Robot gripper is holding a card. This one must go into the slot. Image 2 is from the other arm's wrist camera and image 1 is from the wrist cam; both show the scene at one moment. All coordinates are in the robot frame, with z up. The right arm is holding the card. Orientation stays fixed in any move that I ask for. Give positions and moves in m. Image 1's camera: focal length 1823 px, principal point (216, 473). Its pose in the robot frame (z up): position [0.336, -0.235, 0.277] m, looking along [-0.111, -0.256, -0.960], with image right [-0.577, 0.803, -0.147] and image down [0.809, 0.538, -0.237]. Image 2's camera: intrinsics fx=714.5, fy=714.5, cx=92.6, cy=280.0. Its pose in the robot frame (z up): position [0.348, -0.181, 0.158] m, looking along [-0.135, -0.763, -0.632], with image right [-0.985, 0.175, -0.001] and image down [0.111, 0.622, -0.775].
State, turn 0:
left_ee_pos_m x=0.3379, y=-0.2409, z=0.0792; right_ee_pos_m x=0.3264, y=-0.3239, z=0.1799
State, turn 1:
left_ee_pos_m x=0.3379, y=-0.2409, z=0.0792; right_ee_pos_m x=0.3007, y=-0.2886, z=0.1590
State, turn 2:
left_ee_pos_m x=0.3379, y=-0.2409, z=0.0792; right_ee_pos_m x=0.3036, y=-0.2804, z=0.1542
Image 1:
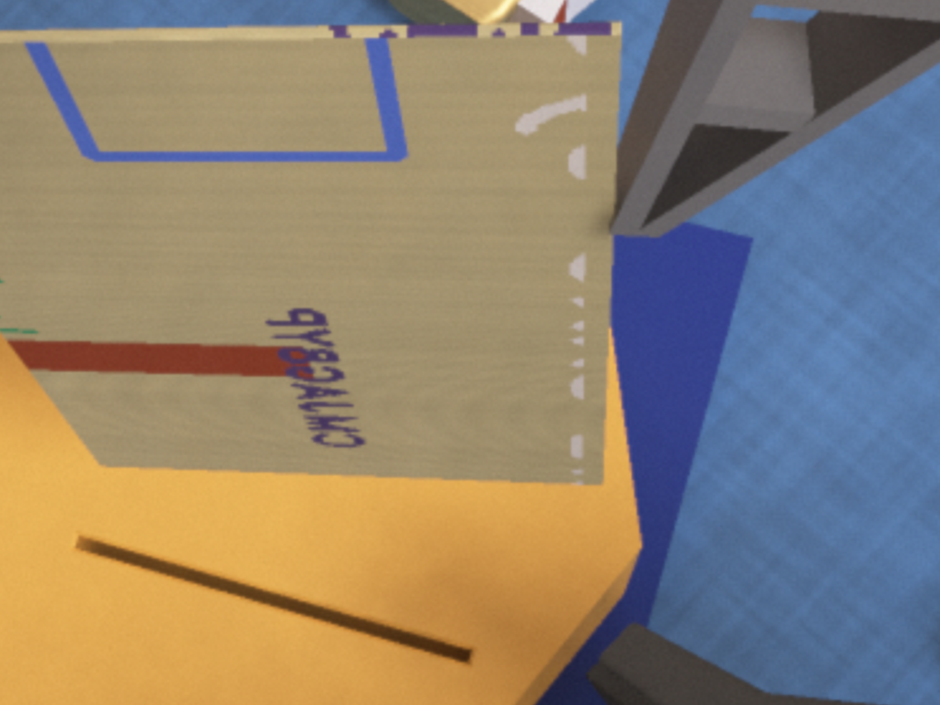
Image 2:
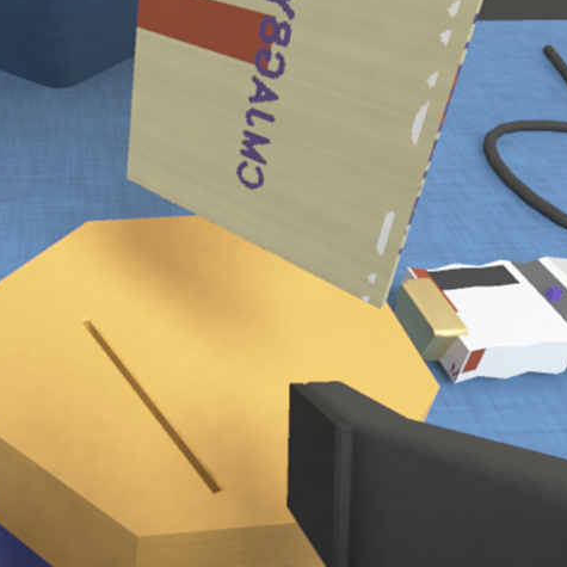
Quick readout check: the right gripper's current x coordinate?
0.3036

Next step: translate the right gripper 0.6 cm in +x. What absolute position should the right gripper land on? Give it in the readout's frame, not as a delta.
x=0.3096, y=-0.2804, z=0.1542

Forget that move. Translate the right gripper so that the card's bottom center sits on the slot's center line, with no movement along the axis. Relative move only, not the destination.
x=0.0122, y=-0.0084, z=0.0000

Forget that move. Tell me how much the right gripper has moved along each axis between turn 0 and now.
x=-0.0228, y=0.0435, z=-0.0257
